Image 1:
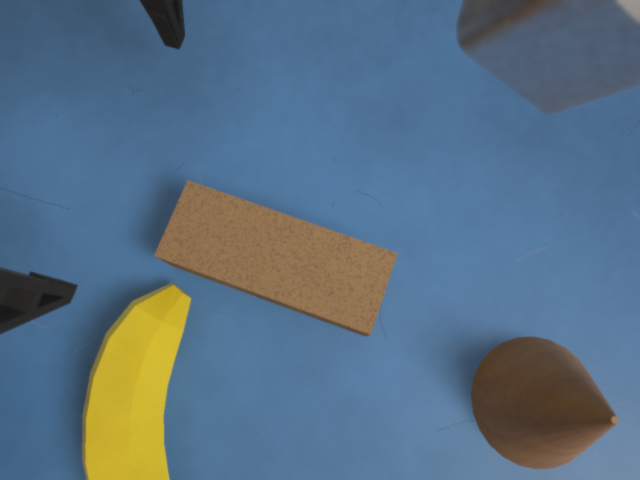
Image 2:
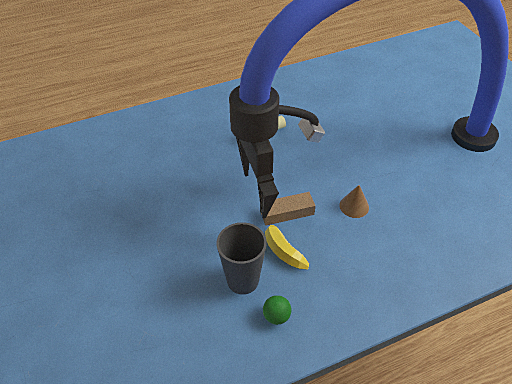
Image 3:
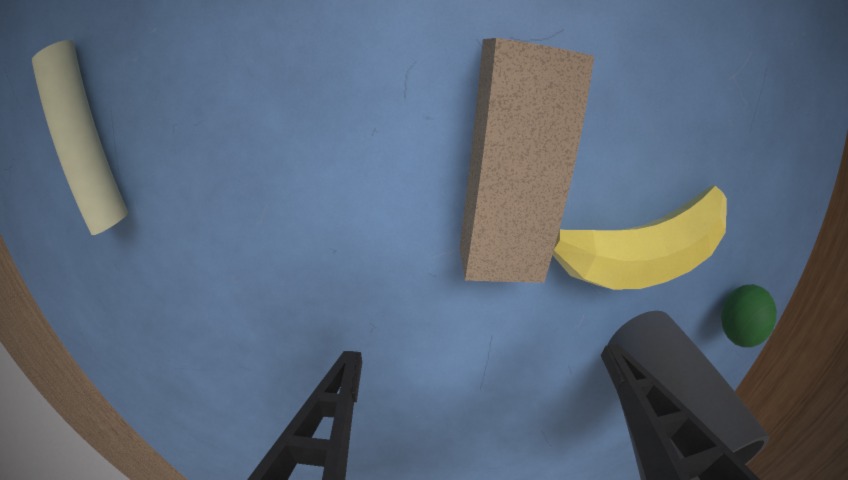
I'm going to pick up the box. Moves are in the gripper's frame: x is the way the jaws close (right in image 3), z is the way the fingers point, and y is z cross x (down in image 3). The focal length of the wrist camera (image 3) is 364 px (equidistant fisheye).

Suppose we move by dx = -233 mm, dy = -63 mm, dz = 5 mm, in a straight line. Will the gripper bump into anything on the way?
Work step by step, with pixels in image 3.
Path of the gripper's tip: [490, 357] to [7, 203]
Height above the table: 57 mm to 52 mm
Nothing is in the way.
Answer: No.
